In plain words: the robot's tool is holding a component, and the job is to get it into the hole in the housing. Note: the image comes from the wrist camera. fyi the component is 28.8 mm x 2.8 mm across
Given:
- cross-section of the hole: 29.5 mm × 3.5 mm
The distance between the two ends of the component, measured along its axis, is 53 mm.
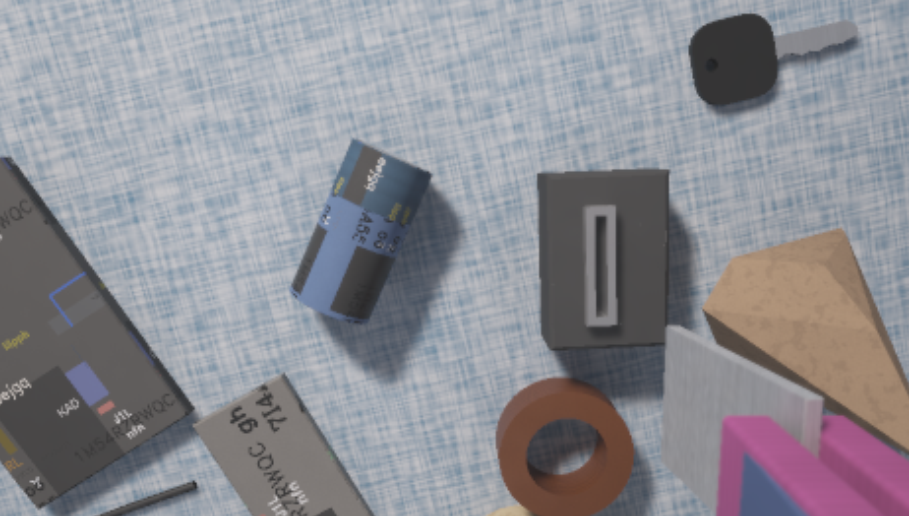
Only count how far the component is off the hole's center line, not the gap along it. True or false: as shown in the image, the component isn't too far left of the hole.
True
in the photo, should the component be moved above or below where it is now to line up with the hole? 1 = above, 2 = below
1
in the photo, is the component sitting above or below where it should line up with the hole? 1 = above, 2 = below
2
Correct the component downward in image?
No
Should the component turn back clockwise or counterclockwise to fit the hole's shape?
counterclockwise
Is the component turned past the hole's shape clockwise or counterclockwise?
clockwise
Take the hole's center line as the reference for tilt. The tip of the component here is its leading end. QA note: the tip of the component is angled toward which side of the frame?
Left
